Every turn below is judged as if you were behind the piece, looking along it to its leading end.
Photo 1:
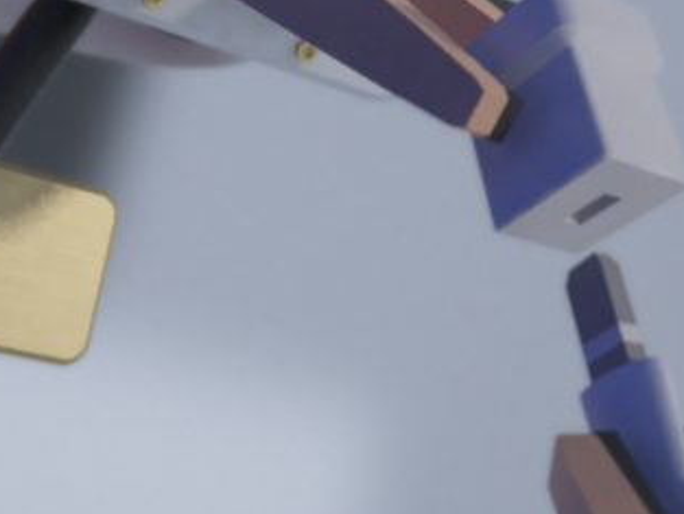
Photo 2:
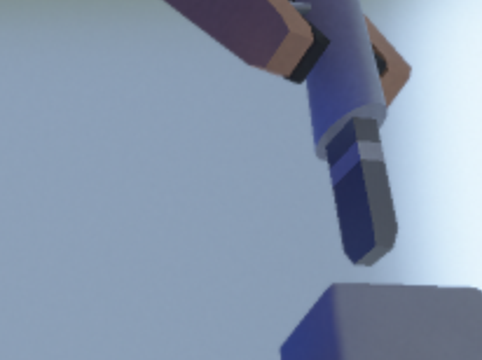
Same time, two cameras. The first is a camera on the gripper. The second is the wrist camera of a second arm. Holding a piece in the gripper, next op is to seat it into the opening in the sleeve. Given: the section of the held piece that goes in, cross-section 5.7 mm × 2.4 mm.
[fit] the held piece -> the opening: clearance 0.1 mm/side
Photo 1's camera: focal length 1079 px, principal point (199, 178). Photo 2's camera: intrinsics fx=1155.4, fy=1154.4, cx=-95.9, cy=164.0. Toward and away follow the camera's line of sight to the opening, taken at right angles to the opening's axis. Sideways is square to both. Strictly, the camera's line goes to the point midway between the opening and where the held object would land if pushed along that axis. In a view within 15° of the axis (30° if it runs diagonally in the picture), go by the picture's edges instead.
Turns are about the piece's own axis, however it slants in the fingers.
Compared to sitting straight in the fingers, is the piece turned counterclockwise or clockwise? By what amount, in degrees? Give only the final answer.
21.3° clockwise
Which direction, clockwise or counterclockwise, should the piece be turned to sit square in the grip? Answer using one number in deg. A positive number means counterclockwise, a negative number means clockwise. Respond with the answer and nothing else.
21.3
